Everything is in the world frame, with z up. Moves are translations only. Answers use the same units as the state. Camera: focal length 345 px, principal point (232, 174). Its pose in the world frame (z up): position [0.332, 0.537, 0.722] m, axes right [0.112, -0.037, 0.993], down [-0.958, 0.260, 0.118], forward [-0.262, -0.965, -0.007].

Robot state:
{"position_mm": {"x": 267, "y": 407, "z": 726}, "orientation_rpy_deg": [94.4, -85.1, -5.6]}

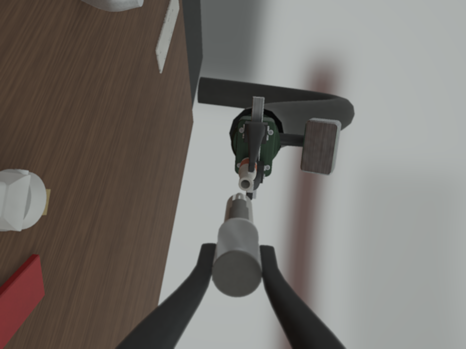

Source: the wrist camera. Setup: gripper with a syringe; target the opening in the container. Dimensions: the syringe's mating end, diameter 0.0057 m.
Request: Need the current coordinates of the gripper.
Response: {"x": 267, "y": 407, "z": 726}
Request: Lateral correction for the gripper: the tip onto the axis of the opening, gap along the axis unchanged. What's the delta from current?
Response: {"x": 0, "y": 0, "z": 2}
